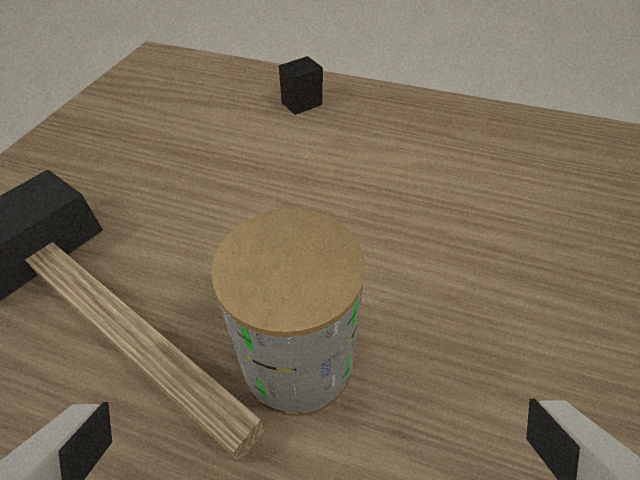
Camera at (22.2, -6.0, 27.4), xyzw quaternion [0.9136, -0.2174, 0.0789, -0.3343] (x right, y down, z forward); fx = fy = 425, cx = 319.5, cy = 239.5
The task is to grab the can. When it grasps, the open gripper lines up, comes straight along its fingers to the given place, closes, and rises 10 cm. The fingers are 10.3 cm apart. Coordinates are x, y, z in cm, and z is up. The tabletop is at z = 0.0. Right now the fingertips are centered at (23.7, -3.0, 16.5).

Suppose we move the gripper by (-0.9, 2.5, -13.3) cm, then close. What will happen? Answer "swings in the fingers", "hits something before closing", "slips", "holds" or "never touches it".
never touches it

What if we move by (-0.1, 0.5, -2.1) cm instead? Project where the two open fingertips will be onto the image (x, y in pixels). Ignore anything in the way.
(132, 427) and (486, 424)

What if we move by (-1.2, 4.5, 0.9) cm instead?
(26, 284) and (391, 282)
